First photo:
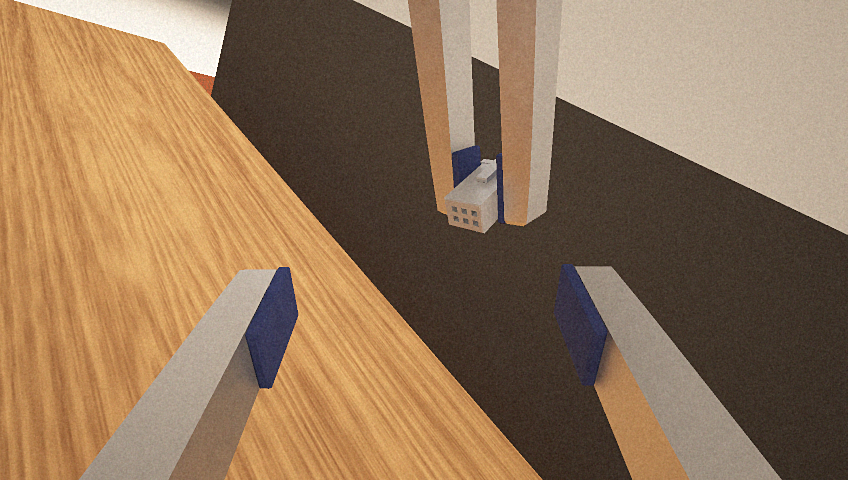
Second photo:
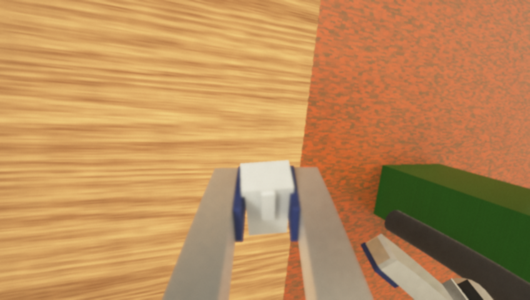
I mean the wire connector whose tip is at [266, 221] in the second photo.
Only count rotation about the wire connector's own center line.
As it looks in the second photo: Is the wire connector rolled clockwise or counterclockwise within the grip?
Counterclockwise
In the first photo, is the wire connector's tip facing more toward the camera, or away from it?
Toward
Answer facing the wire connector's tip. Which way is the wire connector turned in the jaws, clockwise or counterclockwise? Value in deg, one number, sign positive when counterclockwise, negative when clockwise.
-4.6
